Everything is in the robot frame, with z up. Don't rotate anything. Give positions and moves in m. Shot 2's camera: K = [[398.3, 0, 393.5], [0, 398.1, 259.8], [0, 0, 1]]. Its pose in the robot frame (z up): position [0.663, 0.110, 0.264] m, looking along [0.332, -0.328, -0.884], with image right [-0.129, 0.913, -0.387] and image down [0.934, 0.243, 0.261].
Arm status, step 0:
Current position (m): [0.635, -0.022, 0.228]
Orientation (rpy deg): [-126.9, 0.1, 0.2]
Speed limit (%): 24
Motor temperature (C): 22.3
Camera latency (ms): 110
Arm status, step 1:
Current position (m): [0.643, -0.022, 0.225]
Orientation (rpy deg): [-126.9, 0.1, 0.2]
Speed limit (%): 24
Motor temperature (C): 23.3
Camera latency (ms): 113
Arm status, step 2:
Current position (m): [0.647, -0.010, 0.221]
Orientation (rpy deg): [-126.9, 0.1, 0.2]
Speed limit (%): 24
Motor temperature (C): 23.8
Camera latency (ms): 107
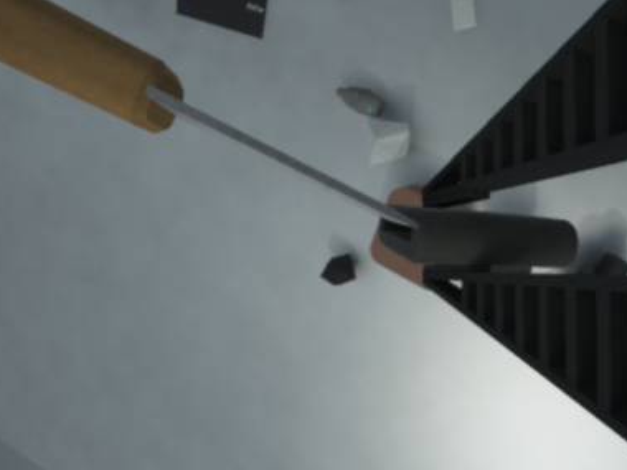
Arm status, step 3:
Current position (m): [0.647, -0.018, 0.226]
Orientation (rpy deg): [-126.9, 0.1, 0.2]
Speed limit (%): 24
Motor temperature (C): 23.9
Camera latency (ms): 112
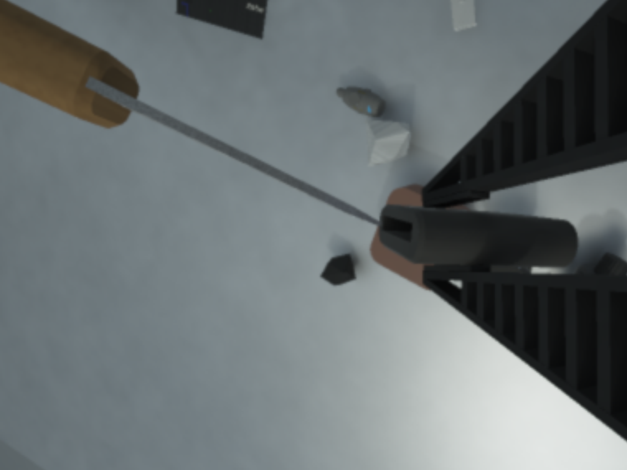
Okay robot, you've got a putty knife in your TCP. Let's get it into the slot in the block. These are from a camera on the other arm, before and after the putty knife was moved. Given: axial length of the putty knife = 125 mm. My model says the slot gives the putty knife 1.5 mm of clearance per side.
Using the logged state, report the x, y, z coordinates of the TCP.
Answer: [0.647, -0.018, 0.226]
